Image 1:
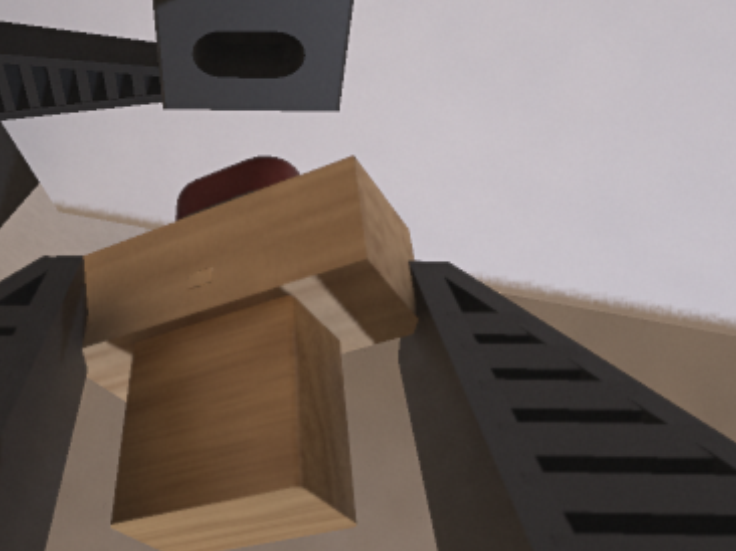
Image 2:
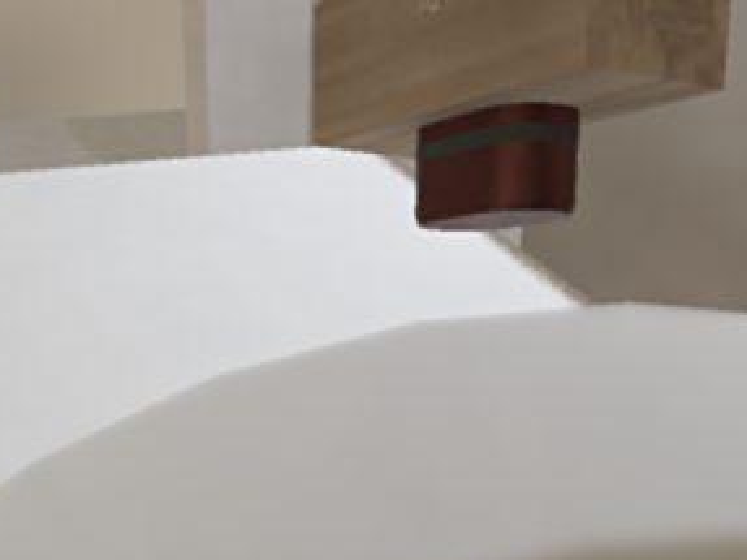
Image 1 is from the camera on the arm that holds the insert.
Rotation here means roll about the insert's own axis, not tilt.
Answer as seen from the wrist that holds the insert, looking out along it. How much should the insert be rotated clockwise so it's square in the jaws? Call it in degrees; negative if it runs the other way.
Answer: 31.4
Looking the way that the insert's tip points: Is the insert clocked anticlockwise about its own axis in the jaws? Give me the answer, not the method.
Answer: yes
